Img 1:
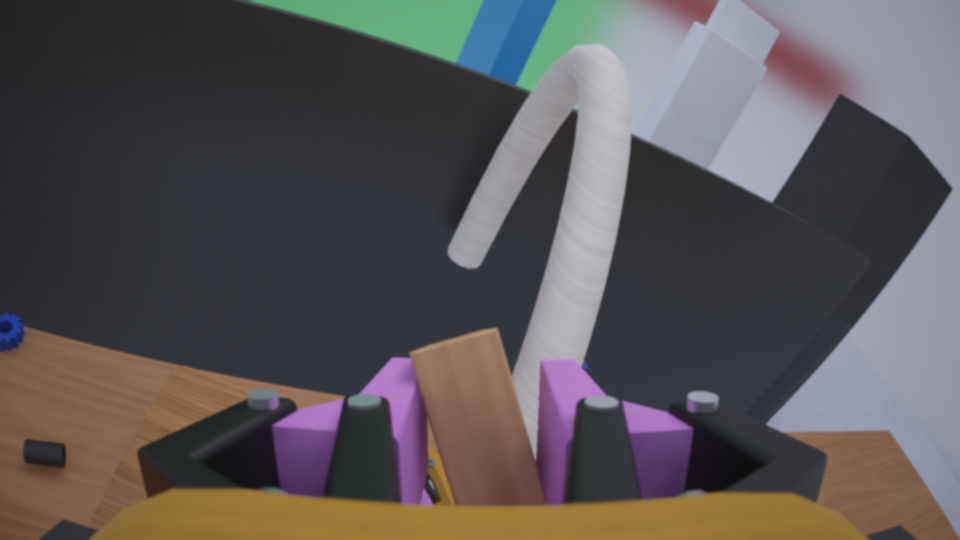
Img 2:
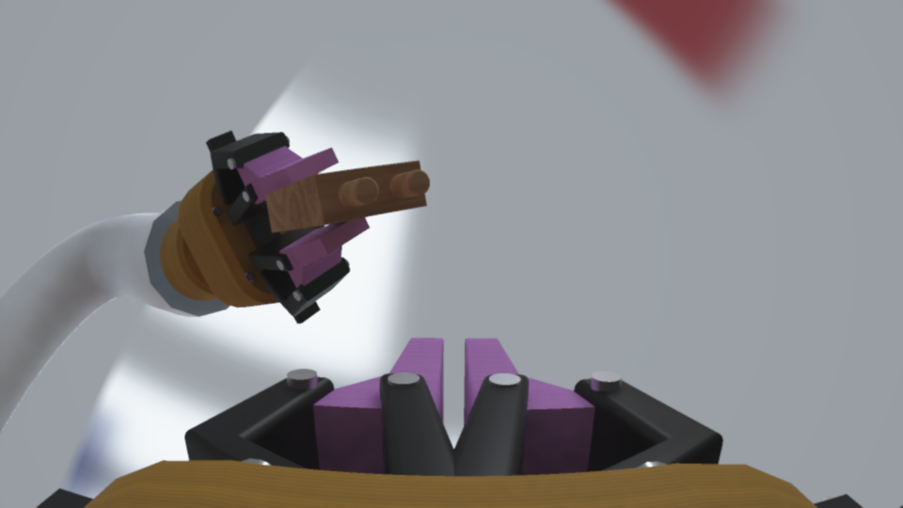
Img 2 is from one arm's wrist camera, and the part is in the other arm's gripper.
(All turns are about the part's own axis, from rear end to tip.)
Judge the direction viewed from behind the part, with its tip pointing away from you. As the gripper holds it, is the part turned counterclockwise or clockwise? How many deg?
Counterclockwise, 16°

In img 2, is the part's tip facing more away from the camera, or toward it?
Toward
